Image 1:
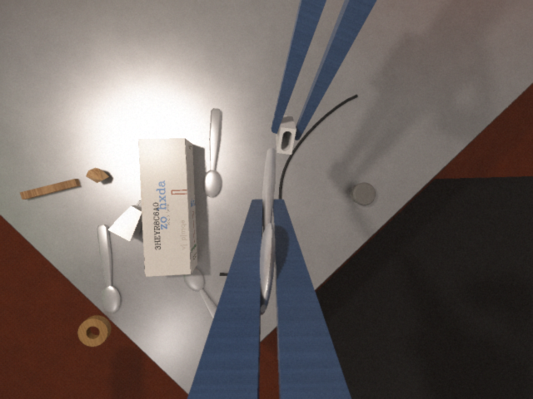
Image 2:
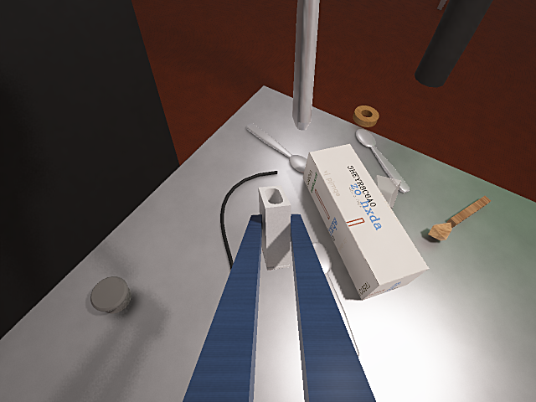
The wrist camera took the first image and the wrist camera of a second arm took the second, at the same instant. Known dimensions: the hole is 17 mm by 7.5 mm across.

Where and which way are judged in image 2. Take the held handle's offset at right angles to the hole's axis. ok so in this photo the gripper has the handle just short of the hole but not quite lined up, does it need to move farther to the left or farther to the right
farther to the left
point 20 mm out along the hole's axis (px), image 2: (273, 158)
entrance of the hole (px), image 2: (273, 195)
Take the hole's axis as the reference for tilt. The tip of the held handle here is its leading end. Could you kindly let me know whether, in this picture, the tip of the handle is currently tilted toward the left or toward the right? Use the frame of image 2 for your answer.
The tip is tilted toward the left.
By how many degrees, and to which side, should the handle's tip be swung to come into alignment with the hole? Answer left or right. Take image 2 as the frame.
2 degrees, right
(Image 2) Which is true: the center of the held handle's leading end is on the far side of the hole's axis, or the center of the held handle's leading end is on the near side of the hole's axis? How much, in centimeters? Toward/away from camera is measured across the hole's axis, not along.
0.42 cm to the far side
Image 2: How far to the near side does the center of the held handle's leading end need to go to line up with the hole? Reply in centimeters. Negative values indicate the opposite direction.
+0.42
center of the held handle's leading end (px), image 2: (300, 127)
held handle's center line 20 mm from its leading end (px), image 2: (303, 80)
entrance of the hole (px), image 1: (286, 141)
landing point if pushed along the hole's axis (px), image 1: (270, 140)
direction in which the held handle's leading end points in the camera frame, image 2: [-0.02, 0.88, 0.47]
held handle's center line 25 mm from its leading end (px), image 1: (269, 171)
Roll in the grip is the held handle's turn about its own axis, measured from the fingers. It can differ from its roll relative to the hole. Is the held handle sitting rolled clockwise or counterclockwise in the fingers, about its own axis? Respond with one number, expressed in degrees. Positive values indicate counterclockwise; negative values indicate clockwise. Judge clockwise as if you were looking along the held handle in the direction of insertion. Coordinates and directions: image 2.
-10
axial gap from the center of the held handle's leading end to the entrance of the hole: 3.34 cm
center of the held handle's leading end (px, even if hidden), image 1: (270, 156)
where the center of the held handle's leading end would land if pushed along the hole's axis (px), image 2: (298, 192)
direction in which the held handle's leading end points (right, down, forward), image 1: [0.01, -0.50, 0.87]
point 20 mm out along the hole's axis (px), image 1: (287, 150)
